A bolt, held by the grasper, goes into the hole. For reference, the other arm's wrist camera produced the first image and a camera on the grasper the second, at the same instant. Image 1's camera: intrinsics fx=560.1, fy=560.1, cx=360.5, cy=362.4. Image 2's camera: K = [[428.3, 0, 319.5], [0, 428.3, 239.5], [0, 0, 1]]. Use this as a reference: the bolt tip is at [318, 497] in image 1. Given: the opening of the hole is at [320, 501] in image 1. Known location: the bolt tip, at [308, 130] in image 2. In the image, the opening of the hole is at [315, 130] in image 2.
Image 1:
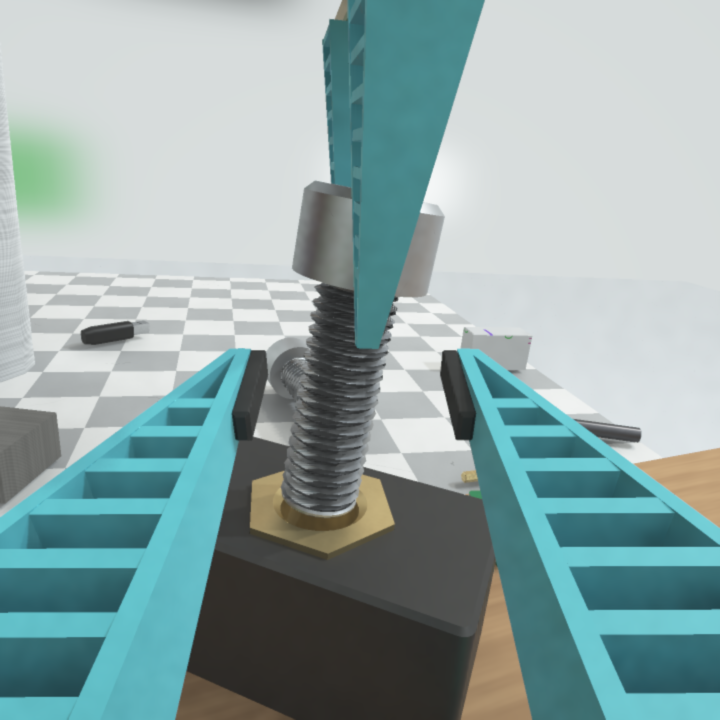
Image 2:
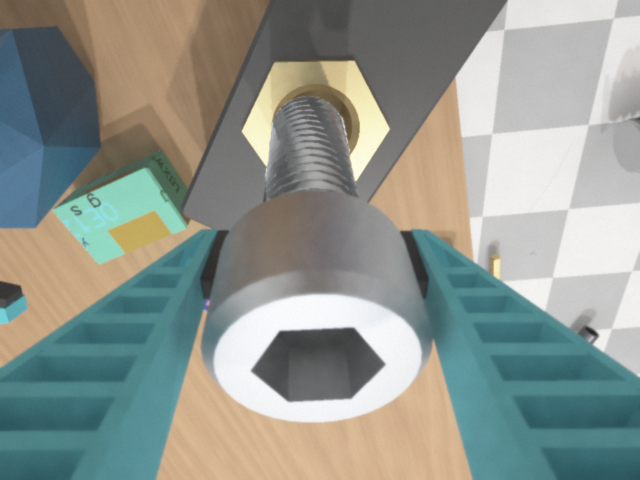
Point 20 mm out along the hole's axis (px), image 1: [325, 432]
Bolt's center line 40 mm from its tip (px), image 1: [346, 349]
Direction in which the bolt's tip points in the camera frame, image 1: [-0.19, 0.94, 0.29]
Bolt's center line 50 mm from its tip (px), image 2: [313, 245]
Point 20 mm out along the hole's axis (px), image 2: [315, 155]
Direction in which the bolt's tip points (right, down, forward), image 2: [-0.04, -0.61, 0.79]
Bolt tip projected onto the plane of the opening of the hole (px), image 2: [308, 127]
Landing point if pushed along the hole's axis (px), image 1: [317, 506]

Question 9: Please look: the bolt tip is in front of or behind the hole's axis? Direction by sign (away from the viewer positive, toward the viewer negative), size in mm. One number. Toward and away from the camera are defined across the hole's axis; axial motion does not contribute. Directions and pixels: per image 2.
-1

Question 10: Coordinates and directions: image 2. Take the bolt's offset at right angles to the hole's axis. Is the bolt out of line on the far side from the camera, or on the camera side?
On the camera side, 1 mm.

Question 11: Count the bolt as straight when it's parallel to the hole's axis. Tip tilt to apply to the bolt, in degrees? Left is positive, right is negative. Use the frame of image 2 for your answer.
-2°

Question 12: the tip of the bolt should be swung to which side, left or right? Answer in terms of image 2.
right

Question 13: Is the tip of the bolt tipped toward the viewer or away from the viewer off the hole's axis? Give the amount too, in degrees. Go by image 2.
Toward, 6°
